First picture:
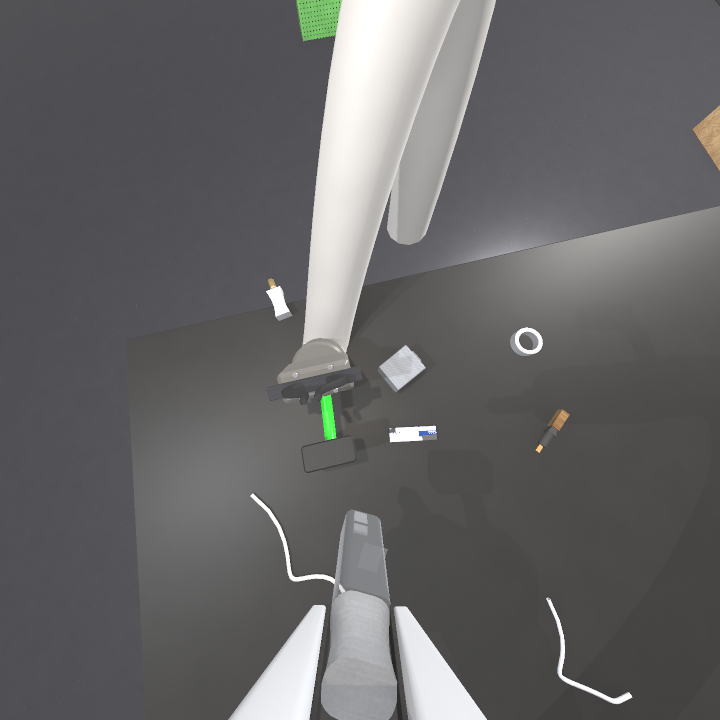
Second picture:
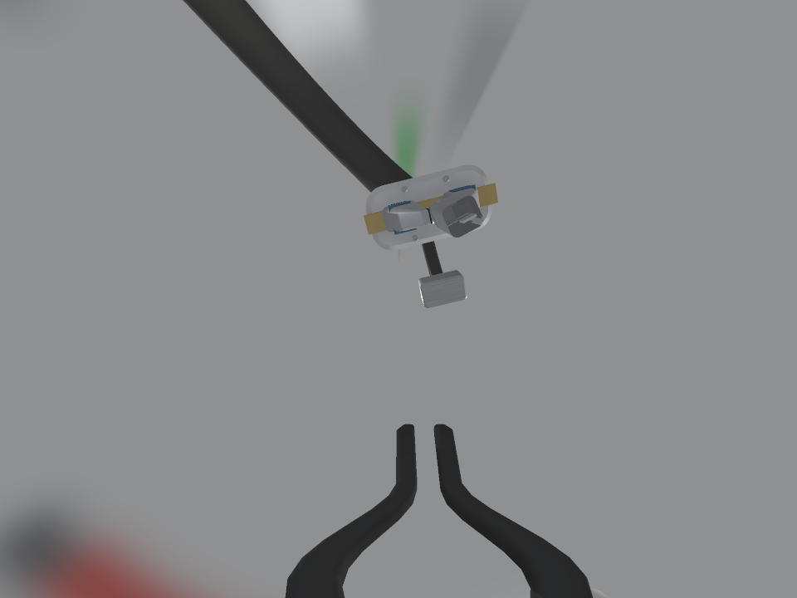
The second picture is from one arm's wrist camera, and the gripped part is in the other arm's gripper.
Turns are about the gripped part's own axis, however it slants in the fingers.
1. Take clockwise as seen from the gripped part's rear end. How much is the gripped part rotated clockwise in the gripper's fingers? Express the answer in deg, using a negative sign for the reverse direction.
15

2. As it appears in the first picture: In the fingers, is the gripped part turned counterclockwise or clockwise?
clockwise

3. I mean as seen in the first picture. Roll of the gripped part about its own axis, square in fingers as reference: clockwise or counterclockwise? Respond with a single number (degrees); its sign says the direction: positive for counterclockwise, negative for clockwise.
-15

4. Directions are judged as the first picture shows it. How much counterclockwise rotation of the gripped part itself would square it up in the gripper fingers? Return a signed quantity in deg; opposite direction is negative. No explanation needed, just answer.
15
